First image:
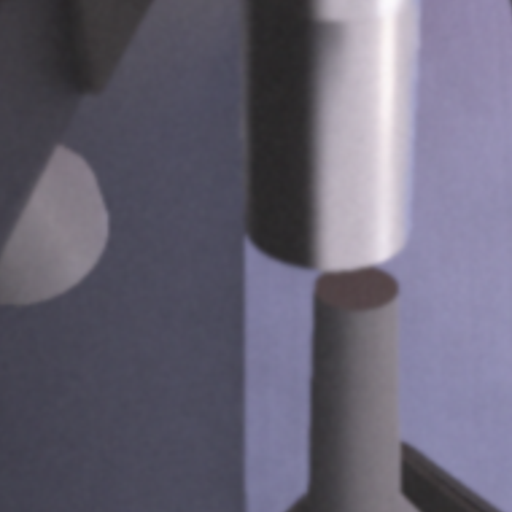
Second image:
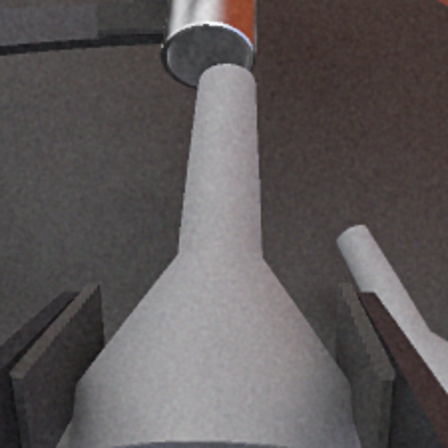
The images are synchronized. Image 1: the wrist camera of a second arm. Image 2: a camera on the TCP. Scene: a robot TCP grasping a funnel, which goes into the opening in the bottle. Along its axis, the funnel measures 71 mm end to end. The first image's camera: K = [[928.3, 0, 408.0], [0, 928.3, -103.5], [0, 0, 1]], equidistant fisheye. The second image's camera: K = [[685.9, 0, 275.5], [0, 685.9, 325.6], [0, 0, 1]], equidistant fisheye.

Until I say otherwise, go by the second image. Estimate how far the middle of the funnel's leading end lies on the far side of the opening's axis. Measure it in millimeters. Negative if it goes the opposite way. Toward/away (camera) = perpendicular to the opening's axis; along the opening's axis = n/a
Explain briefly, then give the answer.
The second image: leading end at [227, 84], opening at [207, 58]
The first image: leading end at [356, 287], opening at [327, 229]
Let g be the gap along the axis, d the offset away from the second image's camera, and s the offset to the right in the second image
s ≈ 4.0 mm
In the second image it looks 4.5 mm out along the axis: 0.67 g + 0.75 d - 0.02 s = 4.5
In the first image it looks 7.0 mm out along the axis: 0.86 g - 0.07 d - 0.5 s = 7.0
Solving: g = 10.2 mm, d = -3.0 mm
=> -3.0
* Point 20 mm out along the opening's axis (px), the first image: [327, 367]
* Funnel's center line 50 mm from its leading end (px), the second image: [217, 335]
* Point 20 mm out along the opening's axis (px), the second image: [201, 133]
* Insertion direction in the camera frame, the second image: [-0.01, -0.90, 0.44]
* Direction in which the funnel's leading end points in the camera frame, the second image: [-0.01, -0.90, 0.44]
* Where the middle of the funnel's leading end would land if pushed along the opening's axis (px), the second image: [228, 48]
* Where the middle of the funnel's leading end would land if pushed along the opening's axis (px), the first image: [357, 214]

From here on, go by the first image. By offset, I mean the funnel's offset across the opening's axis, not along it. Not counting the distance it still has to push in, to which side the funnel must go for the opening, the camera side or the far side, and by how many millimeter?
To the camera side, 3.6 mm.

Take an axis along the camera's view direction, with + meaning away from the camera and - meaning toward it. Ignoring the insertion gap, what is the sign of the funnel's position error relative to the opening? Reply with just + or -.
+
